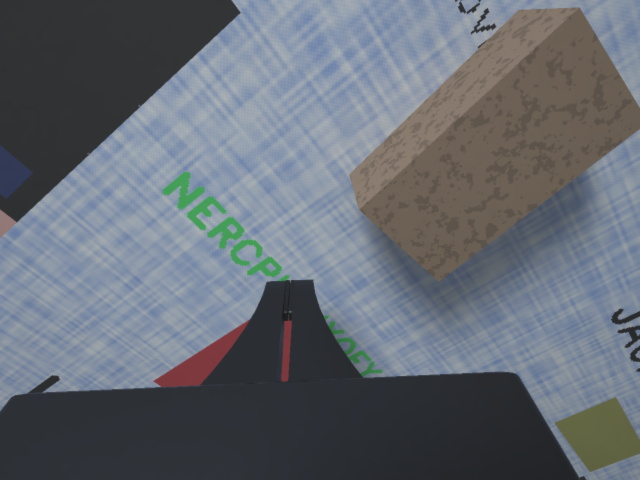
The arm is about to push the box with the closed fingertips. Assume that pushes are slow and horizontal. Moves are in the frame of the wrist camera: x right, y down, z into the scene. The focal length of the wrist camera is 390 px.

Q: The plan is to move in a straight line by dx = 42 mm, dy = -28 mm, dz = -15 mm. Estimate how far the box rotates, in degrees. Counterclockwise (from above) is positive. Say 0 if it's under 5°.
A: 0

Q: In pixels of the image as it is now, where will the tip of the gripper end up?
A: [412, 203]

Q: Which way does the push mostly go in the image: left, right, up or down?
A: right

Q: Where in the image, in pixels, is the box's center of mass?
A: [476, 152]

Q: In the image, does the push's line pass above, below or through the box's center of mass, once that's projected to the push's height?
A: Through it
